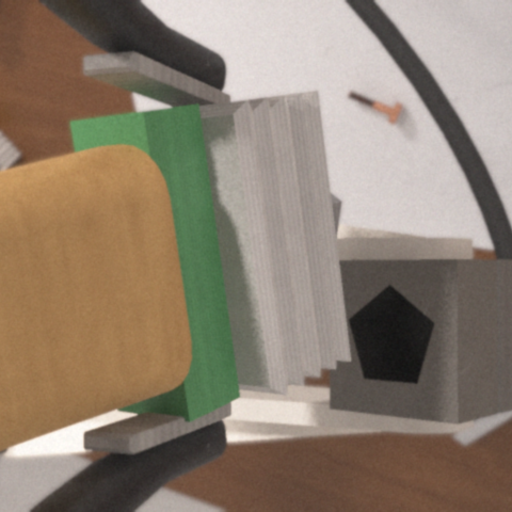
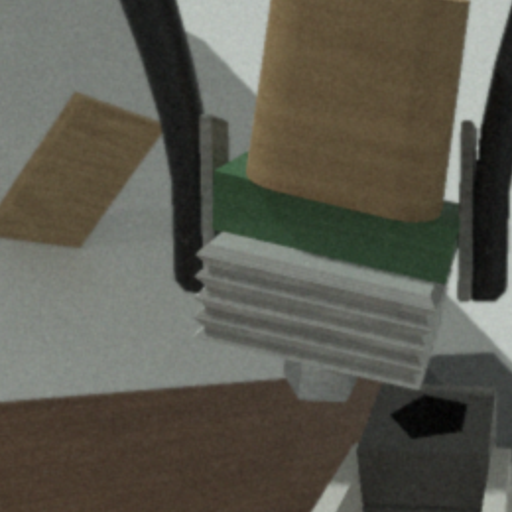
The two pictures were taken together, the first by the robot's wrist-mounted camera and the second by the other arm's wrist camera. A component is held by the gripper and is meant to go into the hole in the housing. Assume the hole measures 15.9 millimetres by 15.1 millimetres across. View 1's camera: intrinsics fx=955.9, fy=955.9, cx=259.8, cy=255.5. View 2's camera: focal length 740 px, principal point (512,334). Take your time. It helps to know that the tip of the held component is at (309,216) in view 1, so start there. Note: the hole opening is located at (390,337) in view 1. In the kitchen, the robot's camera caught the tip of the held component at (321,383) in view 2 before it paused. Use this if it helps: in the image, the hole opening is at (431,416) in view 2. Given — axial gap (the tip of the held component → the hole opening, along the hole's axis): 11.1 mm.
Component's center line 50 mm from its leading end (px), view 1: (48,294)
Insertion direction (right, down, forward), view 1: [0.65, 0.01, 0.76]
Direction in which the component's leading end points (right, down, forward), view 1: [0.62, -0.21, 0.75]
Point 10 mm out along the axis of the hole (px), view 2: (429,372)
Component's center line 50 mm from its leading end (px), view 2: (358,110)
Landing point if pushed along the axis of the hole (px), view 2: (327,433)
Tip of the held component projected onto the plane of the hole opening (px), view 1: (351,219)

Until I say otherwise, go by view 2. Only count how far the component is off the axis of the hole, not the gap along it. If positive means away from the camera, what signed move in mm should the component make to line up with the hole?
+2.4 mm

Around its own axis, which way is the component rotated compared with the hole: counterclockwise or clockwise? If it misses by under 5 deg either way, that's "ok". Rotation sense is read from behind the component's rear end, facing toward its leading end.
ok

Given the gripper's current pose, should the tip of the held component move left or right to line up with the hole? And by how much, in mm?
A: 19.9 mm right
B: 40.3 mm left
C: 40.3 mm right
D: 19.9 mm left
A

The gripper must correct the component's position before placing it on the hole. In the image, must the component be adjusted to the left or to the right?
To the right

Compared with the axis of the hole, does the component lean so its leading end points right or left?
Left

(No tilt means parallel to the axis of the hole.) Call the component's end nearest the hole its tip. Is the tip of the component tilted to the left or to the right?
The tip is tilted to the left.

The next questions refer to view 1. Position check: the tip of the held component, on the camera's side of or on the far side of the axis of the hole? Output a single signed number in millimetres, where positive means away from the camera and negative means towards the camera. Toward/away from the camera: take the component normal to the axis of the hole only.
6.9
